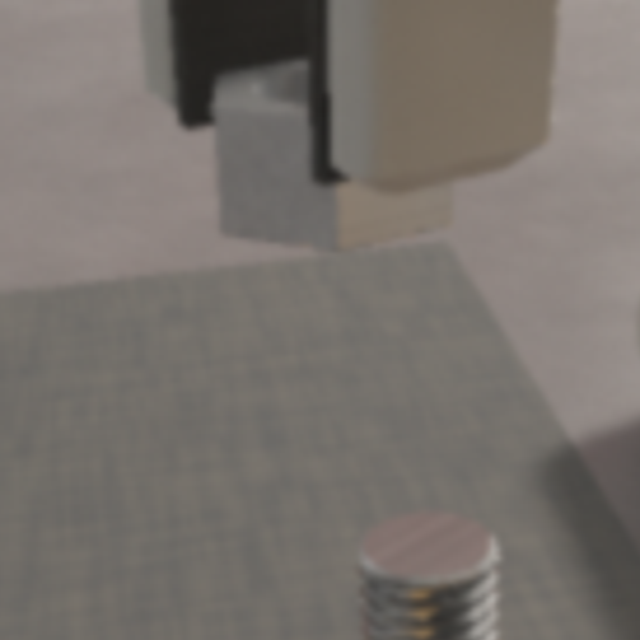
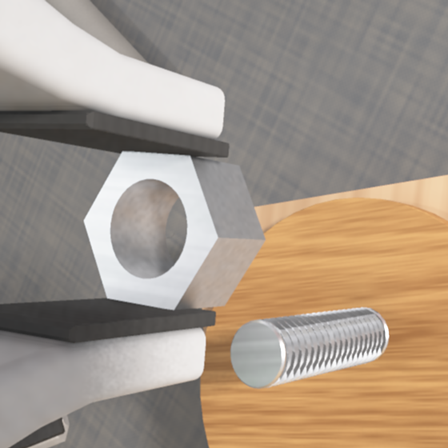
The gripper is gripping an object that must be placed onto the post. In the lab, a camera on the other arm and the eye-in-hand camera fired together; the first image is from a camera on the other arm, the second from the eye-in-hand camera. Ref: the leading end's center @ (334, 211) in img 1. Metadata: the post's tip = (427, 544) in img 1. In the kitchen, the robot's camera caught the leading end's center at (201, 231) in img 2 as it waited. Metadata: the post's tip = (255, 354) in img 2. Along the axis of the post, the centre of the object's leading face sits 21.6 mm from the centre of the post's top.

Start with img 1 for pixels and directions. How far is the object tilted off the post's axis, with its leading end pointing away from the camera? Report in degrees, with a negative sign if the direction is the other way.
-2

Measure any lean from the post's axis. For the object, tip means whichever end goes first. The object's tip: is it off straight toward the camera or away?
Toward, by 2°.

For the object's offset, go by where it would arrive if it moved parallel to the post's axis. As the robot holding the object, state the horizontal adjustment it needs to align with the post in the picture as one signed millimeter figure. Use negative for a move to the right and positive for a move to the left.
-6.9 mm

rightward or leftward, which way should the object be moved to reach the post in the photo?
rightward

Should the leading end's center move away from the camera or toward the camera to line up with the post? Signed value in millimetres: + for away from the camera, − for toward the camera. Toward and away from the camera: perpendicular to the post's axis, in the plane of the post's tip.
-20.0

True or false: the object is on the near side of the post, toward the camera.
False

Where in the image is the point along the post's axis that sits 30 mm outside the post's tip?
(421, 181)

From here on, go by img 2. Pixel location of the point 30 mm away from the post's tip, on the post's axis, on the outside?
(112, 380)

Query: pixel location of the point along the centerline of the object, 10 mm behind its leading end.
(148, 228)

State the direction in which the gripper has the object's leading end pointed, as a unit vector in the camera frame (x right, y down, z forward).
[0.40, 0.04, 0.92]

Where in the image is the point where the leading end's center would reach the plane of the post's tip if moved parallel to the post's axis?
(291, 236)

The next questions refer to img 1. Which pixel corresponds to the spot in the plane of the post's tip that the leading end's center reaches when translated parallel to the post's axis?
(346, 439)

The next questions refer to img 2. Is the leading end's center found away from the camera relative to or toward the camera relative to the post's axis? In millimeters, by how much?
Toward, 8.7 mm

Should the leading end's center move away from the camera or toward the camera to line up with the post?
Away
